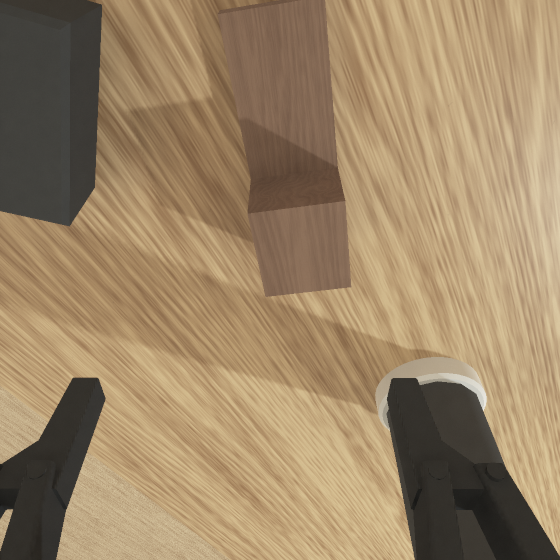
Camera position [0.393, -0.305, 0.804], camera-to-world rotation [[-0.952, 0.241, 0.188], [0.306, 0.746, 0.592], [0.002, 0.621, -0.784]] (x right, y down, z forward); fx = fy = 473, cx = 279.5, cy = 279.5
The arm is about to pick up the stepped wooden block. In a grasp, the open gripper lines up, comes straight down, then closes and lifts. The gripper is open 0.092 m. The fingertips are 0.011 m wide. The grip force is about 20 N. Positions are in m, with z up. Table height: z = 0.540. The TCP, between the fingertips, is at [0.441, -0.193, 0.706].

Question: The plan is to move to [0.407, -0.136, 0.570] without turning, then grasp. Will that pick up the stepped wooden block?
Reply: No
